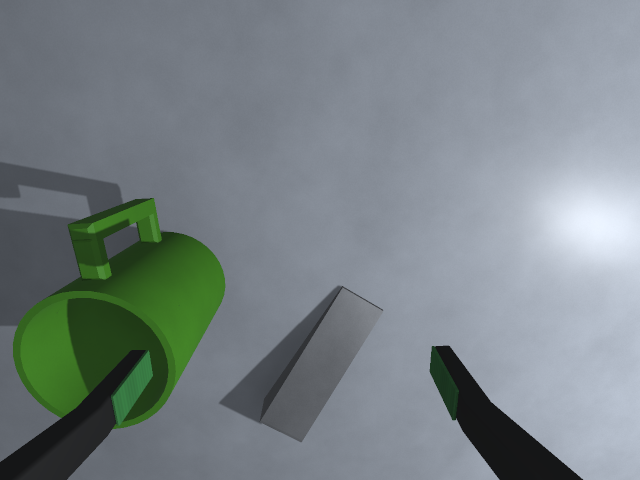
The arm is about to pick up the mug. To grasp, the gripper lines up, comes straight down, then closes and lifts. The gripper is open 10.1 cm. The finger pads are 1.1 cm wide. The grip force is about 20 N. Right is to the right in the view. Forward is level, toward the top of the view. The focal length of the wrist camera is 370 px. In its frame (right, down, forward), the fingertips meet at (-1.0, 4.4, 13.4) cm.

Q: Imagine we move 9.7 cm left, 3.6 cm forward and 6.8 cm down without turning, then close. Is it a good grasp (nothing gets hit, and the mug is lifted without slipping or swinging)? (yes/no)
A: yes

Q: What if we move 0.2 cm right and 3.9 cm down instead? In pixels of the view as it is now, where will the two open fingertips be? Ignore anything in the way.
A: (190, 312) and (408, 309)
